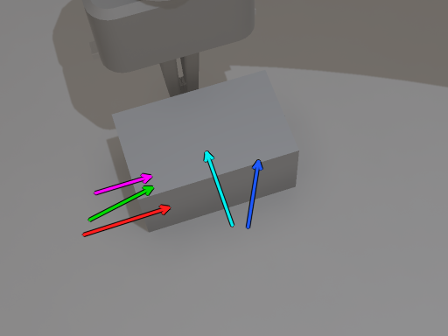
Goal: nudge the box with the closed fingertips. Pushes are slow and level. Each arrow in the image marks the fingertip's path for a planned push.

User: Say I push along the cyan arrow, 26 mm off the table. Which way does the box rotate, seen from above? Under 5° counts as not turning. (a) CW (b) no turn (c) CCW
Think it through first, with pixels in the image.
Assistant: The push goes from (232, 225) to (206, 152).
In the image, it goes mostly up.
The center of mass is at (206, 151).
The push's line passes through the center of mass.
Pushing up, through the center of mass, slides it with almost no turn.
Answer: b
